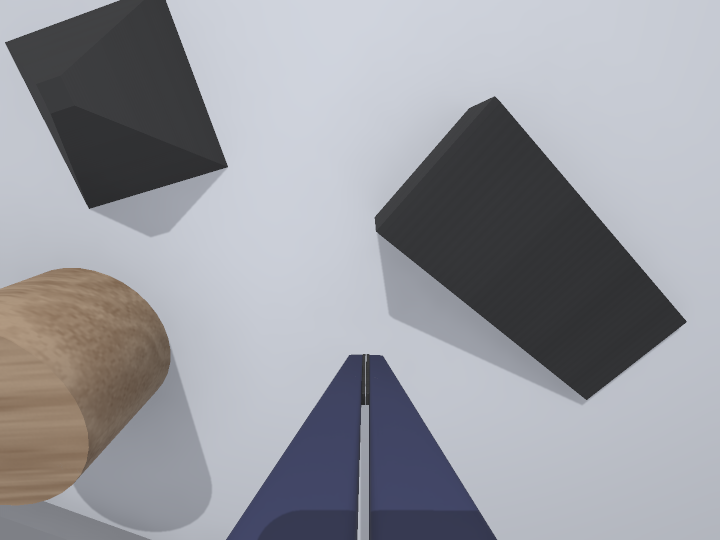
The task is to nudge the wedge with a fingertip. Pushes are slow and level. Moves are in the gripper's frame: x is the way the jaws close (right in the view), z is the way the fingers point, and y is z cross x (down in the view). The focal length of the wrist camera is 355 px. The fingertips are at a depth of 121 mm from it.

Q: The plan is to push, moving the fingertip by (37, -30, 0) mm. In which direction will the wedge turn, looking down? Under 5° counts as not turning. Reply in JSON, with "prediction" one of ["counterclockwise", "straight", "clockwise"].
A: {"prediction": "straight"}
